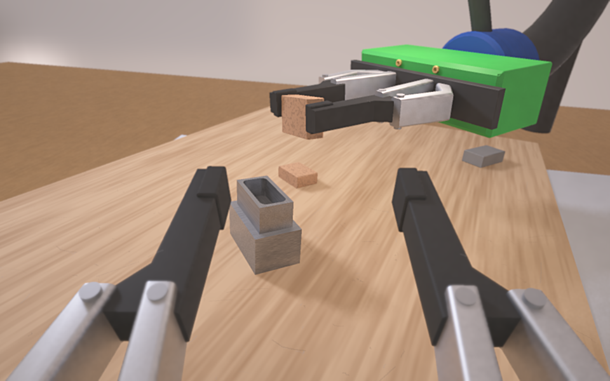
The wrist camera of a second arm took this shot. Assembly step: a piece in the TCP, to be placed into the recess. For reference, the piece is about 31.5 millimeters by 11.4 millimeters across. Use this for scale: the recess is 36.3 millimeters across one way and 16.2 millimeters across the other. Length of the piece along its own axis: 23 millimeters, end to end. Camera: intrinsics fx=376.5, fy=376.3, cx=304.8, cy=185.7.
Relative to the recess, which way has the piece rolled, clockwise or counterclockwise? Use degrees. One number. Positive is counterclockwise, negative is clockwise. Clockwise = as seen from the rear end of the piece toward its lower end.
+5
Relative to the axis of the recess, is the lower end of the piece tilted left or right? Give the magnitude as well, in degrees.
3° right
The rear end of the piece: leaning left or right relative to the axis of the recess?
left
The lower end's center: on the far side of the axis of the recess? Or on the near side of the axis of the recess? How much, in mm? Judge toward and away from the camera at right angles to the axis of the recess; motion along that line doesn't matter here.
11 mm to the far side
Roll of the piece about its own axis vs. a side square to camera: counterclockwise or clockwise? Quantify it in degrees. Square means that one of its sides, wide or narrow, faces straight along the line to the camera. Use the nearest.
31° counterclockwise
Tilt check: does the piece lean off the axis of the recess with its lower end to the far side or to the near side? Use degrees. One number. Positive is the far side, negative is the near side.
-7
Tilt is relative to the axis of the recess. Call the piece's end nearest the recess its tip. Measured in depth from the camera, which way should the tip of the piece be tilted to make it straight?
Away from the camera
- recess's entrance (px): (263, 190)
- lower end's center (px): (301, 134)
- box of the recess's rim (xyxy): [241, 177, 288, 205]
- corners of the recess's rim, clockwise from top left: (241, 180), (265, 177), (288, 200), (262, 205)
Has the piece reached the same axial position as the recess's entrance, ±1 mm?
no
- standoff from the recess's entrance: 33 mm
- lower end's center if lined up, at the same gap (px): (264, 138)
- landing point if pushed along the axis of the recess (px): (299, 184)
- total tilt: 8°
